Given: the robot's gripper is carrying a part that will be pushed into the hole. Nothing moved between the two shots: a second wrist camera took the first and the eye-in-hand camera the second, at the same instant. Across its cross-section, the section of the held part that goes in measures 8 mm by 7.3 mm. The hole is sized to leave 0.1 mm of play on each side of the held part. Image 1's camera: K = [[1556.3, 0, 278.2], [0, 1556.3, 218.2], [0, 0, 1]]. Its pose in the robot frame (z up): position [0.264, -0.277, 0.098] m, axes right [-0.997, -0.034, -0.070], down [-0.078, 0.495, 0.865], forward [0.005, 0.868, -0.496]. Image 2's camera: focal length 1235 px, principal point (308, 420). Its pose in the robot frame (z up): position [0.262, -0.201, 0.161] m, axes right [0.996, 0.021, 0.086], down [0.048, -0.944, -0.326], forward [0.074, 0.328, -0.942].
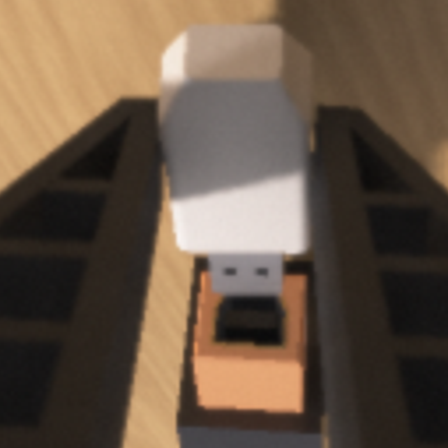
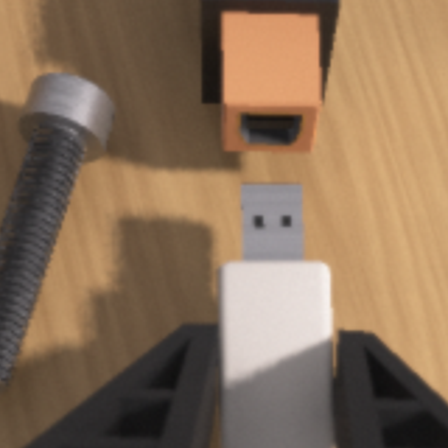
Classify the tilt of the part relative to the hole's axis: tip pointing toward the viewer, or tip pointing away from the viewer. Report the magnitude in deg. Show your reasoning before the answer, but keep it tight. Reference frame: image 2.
If it were straight, the part would be seen about 61° from end-on
It's seen about 61° from end-on
Its rear end leans 61 - 61 = 0°
So: 0 degrees
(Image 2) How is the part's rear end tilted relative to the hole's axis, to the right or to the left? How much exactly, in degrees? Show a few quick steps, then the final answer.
Tip at (271, 196)
30 mm back along its center line: (276, 406)
If it were straight, that would be at (276, 406)
The difference has a component of 0.0 px to the left
At about 7.88 px/mm, that's 0.0 / 7.88 = 0.0 mm
Its rear end leans asin(0.0 / 30) = 0° that way
So: 0 degrees
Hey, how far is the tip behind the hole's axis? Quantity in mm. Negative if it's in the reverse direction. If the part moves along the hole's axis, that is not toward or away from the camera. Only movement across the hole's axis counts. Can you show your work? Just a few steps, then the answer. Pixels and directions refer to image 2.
Image 2: tip at (271, 196), hole at (270, 129)
Image 1: tip at (249, 266), hole at (250, 316)
Let g be the gap along the axis, d the offset away from image 2's camera, and s the offset to the right in image 2
s ≈ -0.1 mm
In image 2 it looks 8.7 mm out along the axis: 0.85 g + 0.53 d = 8.7
In image 1 it looks 5.7 mm out along the axis: 0.44 g + 0.89 d + 0.07 s = 5.7
Solving: g = 9.0 mm, d = 2.0 mm
So: 2.0
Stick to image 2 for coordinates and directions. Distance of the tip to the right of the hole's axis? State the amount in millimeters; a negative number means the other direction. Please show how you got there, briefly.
Tip at (271, 196), hole at (270, 129)
Gap along the axis ≈ 9.2 mm
Pushed straight in, it lands at (269, 136)
Its miss has a component of 0.9 px to the left
Scale that way ≈ 7.33 px/mm
Offset = 0.9 / 7.33 = 0.1 mm
So: -0.1
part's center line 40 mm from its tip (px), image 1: (234, 64)
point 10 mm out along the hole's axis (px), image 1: (247, 277)
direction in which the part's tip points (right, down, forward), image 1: [0.02, 0.50, 0.87]
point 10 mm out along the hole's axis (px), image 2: (271, 195)
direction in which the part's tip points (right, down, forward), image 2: [-0.03, -0.95, 0.32]
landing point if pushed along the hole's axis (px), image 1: (251, 303)
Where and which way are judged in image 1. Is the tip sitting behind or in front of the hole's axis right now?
behind
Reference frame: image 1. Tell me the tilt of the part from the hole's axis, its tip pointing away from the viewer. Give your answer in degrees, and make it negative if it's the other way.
0
